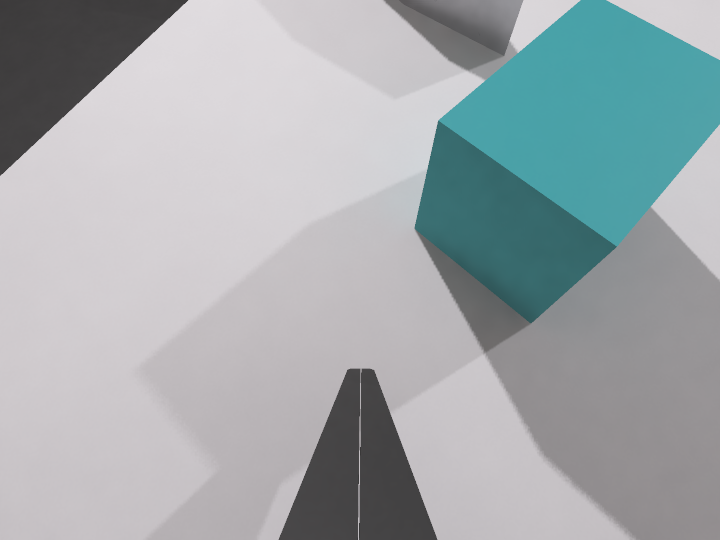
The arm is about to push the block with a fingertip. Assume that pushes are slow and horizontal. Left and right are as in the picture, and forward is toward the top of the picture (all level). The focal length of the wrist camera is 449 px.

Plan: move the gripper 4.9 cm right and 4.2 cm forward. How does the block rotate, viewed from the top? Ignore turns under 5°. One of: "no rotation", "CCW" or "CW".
CCW
